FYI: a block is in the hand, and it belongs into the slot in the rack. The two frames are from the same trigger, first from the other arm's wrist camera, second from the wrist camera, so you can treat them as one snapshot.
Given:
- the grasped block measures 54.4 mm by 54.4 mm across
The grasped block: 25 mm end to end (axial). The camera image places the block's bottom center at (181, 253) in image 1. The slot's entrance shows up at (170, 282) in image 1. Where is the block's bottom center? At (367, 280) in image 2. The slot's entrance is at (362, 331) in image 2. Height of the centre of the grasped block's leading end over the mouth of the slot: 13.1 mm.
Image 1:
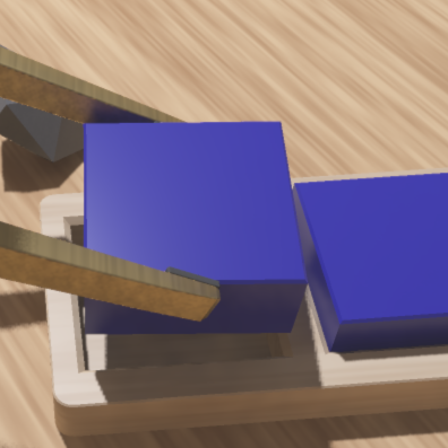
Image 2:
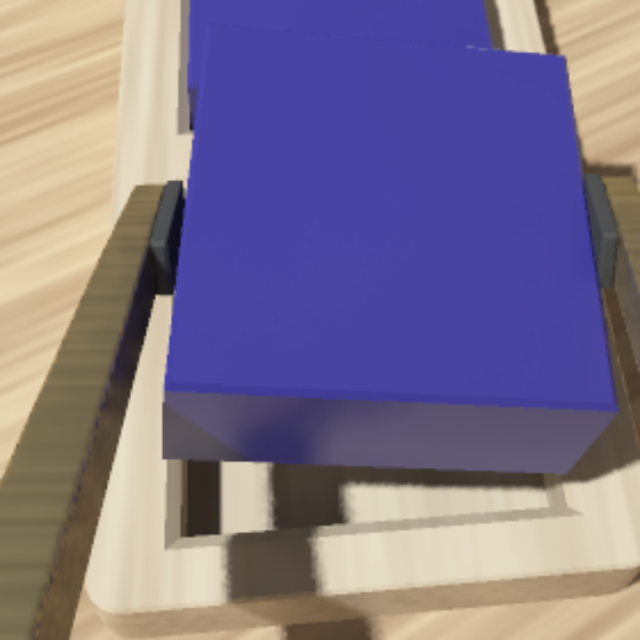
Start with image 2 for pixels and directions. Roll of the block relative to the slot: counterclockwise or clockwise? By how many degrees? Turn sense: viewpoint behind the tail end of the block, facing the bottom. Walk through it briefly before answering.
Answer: Across its bottom, its midline runs from (188, 270) to (538, 290)
Matched to the slot, that would run from (187, 283) to (536, 277)
So it's rolled about 5° clockwise
=> Clockwise, 5°
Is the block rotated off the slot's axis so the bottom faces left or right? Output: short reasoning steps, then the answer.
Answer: Bottom at (367, 280)
20 mm back along its center line: (388, 213)
If it were straight, that would be at (375, 212)
The difference has a component of 13.4 px right
At about 7.35 px/mm, that's 13.4 / 7.35 = 1.8 mm
Its tail end leans asin(1.8 / 20) = 5° that way, so its bottom points left
=> Left
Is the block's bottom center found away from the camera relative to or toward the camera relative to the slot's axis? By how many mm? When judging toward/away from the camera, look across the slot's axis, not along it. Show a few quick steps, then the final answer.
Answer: Image 2: bottom at (367, 280), slot at (362, 331)
Image 1: bottom at (181, 253), slot at (170, 282)
Let g be the gap along the axis, d the offset away from image 2's camera, and s the offset to the right in image 2
s ≈ -0.1 mm
In image 2 it looks 7.3 mm out along the axis: 0.41 g + 0.91 d = 7.3
In image 1 it looks 8.6 mm out along the axis: 0.64 g + 0.02 d - 0.76 s = 8.6
Solving: g = 13.3 mm, d = 2.1 mm
=> Away, 2.1 mm
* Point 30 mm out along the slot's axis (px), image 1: (178, 210)
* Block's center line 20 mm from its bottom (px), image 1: (187, 207)
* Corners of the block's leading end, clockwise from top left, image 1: (86, 182), (265, 180), (287, 331), (88, 333)
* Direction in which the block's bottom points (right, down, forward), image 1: [0.02, 0.54, 0.84]
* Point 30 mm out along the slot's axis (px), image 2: (373, 237)
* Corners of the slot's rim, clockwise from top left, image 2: (187, 187), (506, 171), (569, 501), (179, 533)
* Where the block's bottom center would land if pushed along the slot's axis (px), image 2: (362, 318)
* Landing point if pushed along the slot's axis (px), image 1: (177, 282)
